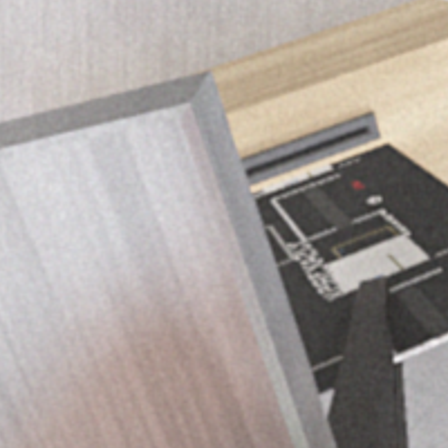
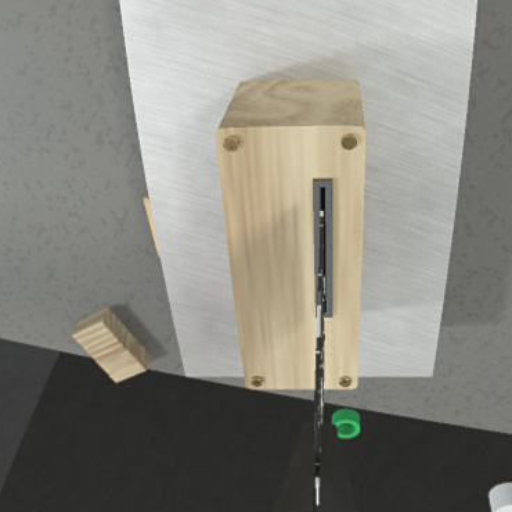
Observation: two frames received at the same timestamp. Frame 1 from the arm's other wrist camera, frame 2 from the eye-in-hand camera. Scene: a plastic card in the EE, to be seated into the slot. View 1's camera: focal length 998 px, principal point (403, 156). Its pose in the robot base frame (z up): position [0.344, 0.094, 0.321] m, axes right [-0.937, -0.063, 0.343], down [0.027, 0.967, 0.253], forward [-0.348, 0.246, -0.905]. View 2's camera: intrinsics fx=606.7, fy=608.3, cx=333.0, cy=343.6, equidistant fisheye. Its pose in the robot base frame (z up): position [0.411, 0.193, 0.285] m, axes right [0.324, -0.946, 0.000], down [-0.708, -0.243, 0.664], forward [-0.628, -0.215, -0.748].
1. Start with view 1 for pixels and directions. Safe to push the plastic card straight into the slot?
Yes. It's lined up and straight, so guide it straight in.
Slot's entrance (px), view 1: (261, 168)
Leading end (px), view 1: (277, 184)
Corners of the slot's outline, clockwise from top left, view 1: (149, 205), (365, 126), (367, 133), (152, 211)
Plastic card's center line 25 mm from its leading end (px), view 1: (307, 219)
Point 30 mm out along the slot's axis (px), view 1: (292, 206)
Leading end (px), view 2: (322, 278)
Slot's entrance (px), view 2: (323, 255)
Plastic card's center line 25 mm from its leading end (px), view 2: (321, 325)
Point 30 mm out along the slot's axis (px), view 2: (322, 305)
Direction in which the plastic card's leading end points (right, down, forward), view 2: [0.00, -0.67, 0.74]
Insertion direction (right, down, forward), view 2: [0.00, -0.66, 0.75]
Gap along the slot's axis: 14 mm
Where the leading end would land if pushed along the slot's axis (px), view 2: (323, 255)
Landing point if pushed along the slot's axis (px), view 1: (263, 167)
